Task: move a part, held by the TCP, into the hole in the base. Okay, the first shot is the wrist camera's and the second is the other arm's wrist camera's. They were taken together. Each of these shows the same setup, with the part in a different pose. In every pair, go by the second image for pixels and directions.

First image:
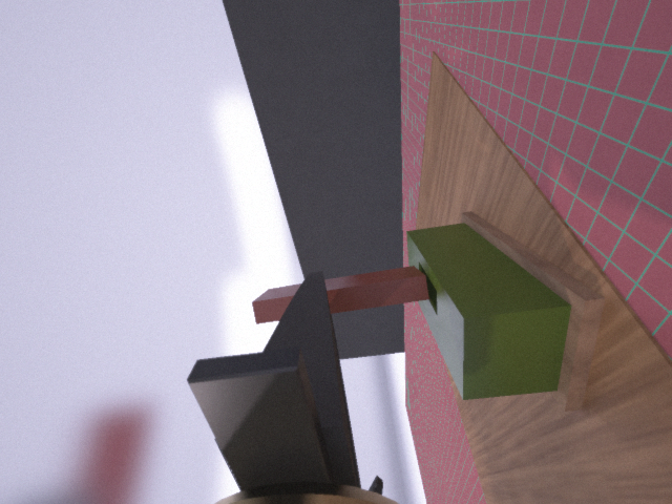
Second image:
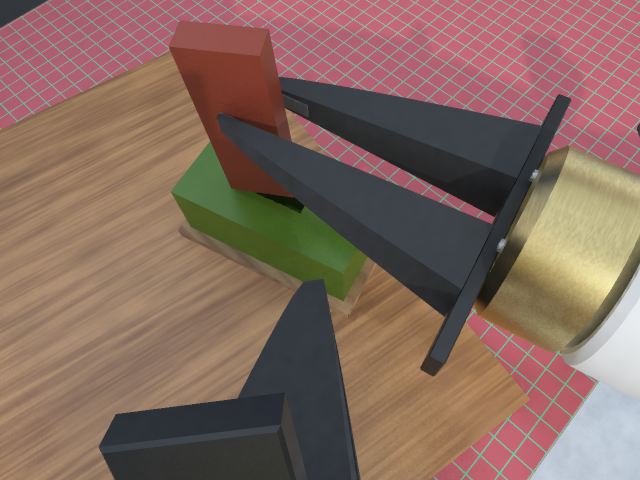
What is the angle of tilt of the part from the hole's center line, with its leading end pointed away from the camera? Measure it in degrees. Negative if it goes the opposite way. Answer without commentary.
+1

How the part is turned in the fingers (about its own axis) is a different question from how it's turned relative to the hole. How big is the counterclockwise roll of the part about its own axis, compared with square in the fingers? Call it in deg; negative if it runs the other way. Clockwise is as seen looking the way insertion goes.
+19

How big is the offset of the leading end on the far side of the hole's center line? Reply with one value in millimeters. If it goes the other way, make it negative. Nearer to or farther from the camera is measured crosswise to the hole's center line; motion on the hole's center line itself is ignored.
+5.2

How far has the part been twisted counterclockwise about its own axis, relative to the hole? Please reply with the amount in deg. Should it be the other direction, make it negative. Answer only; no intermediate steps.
+17
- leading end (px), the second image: (265, 182)
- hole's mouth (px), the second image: (278, 189)
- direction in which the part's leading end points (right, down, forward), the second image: [0.05, 0.43, 0.90]

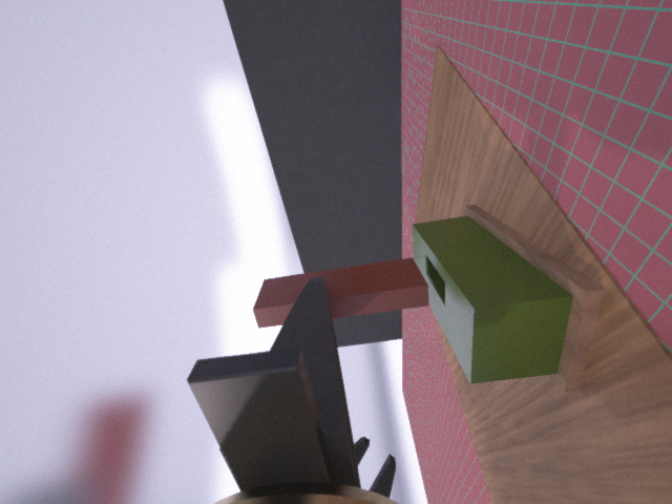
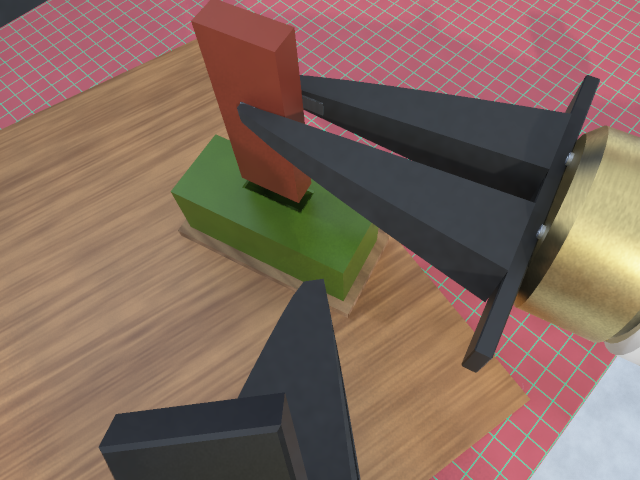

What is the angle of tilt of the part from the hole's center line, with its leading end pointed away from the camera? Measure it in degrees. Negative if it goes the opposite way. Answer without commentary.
0

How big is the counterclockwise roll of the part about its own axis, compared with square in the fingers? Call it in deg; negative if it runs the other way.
0

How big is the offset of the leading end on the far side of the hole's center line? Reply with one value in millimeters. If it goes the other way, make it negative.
0.0

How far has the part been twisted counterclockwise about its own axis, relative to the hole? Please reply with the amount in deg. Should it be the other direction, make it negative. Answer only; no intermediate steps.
0
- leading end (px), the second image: (276, 180)
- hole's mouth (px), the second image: (278, 189)
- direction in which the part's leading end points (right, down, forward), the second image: [0.02, 0.45, 0.89]

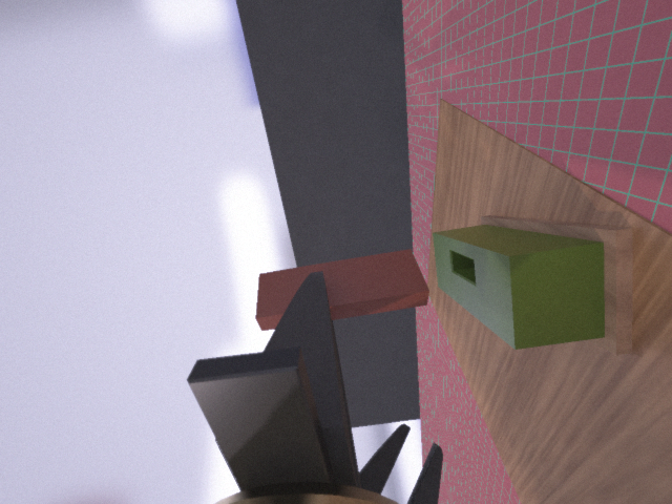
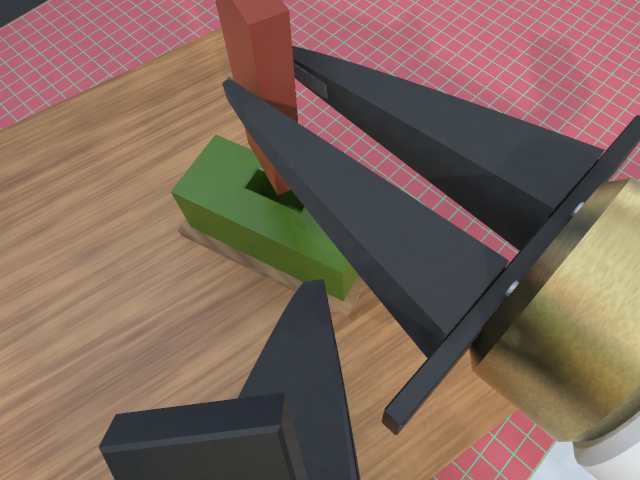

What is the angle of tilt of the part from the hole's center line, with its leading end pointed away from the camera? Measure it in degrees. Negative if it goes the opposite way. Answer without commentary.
+1

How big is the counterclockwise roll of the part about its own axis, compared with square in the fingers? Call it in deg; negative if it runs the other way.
-19

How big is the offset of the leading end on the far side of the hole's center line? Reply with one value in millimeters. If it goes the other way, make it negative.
-2.8

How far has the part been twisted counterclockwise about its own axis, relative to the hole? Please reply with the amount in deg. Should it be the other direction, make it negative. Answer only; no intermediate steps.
-34
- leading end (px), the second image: (275, 163)
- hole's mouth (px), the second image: (278, 189)
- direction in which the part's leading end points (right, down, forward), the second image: [-0.01, 0.44, 0.90]

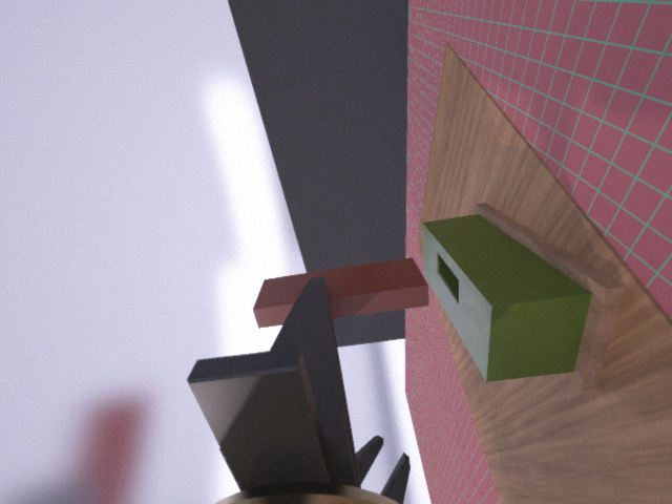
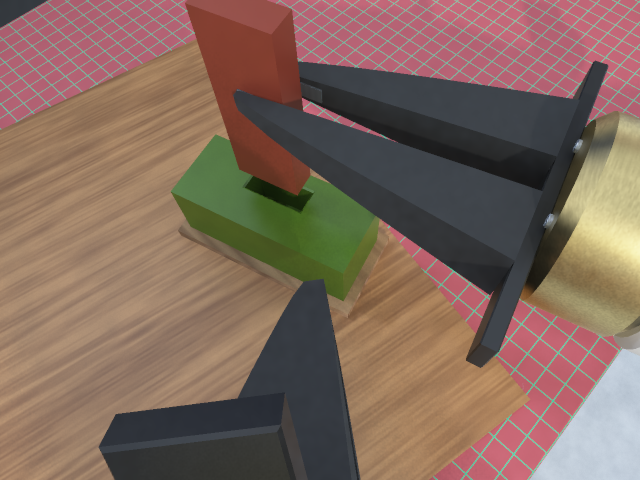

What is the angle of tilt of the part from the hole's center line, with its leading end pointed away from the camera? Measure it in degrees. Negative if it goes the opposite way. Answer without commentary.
0

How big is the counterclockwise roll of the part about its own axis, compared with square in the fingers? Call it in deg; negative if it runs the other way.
0

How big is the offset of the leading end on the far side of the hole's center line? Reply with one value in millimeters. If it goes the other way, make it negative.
0.0

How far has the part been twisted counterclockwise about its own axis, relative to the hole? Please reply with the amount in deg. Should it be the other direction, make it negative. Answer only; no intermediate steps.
0
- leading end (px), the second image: (274, 172)
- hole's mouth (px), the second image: (278, 189)
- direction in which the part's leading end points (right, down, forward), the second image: [0.03, 0.45, 0.89]

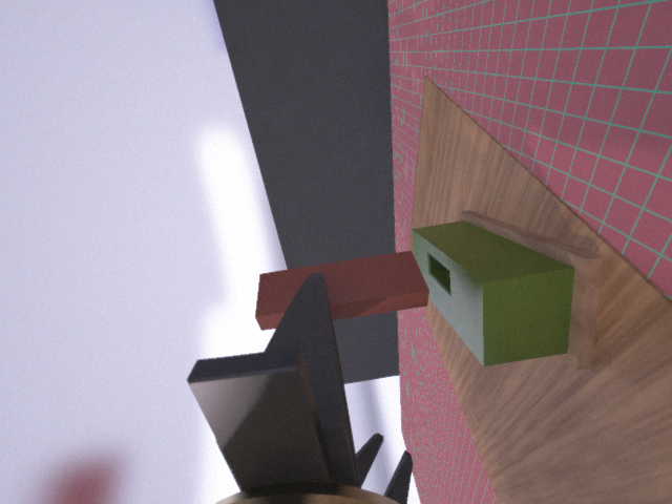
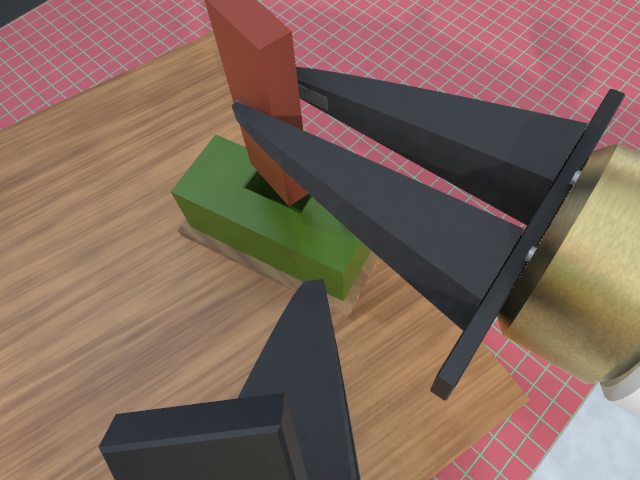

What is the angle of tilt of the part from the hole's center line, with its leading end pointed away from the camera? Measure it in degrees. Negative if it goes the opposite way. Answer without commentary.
-1

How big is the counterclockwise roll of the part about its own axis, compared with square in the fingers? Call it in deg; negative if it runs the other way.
-16

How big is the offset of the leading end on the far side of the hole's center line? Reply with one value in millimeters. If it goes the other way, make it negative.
-1.5

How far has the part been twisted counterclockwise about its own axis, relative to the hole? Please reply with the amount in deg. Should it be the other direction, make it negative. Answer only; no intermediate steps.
-24
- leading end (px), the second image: (279, 177)
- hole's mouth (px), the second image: (278, 189)
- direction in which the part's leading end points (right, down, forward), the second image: [0.03, 0.46, 0.89]

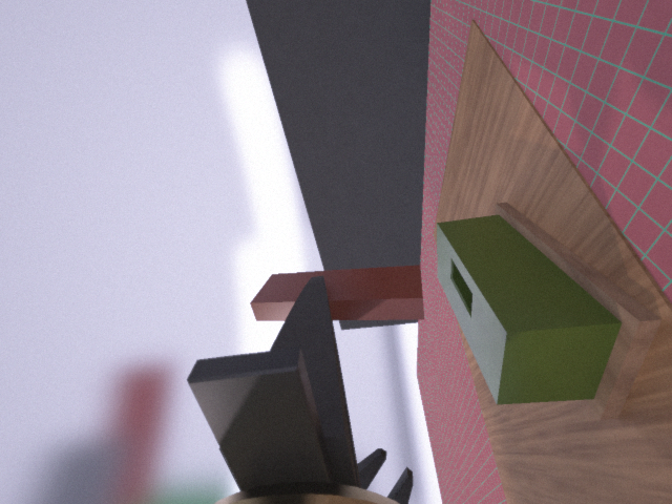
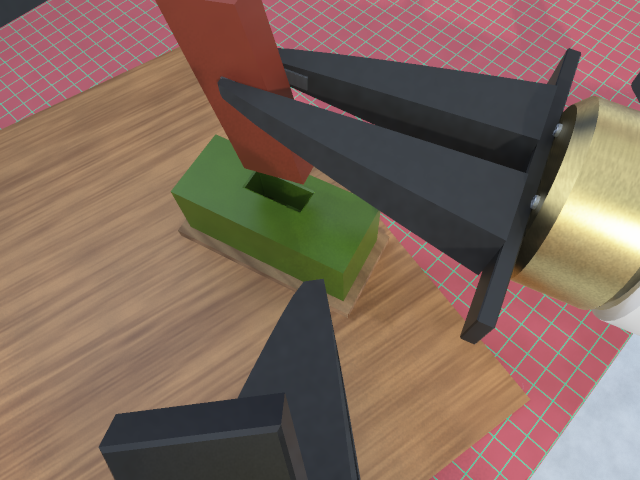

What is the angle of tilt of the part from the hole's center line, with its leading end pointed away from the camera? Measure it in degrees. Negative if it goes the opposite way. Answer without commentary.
-5

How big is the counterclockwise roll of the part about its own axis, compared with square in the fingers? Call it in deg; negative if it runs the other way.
0

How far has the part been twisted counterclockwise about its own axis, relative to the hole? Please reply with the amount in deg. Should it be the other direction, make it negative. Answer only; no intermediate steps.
+4
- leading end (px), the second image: (279, 165)
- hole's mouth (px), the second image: (278, 189)
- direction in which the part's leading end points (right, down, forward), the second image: [0.18, 0.49, 0.85]
